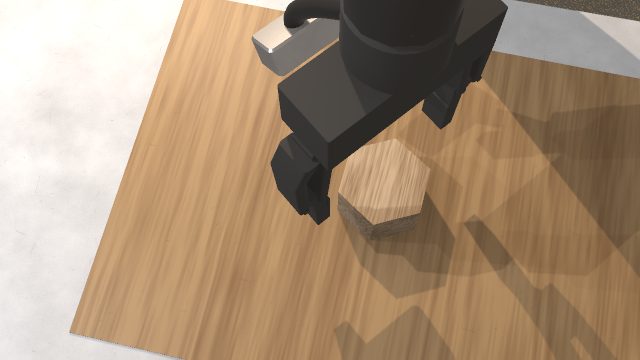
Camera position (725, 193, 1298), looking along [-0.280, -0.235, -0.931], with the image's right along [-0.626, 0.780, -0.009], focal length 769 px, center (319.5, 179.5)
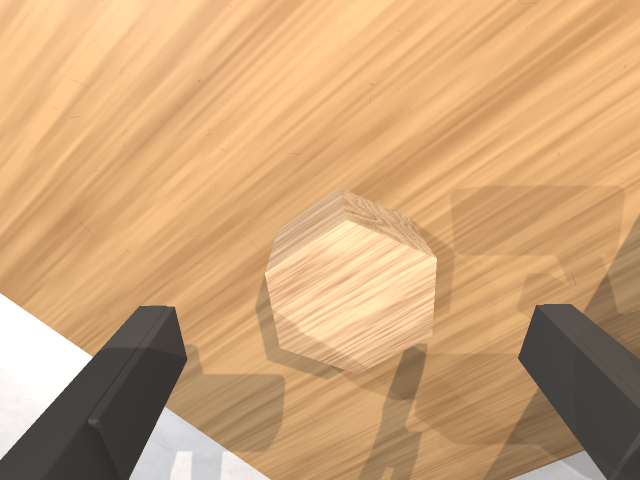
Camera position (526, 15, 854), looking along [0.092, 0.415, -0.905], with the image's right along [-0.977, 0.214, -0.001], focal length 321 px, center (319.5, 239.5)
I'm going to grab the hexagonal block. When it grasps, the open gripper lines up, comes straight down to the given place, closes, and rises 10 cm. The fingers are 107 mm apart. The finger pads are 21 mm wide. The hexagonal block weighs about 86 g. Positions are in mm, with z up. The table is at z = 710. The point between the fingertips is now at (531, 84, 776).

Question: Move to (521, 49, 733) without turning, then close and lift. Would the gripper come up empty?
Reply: Yes.

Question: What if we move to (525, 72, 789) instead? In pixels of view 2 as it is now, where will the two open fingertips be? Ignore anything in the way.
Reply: (161, 329) and (580, 328)

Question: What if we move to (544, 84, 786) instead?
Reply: (123, 366) and (497, 364)

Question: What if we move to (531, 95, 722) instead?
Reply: (235, 273) and (458, 272)

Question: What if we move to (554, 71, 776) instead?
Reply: (91, 311) and (448, 309)

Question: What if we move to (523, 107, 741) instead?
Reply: (249, 314) and (494, 313)

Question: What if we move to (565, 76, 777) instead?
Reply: (65, 334) and (413, 332)
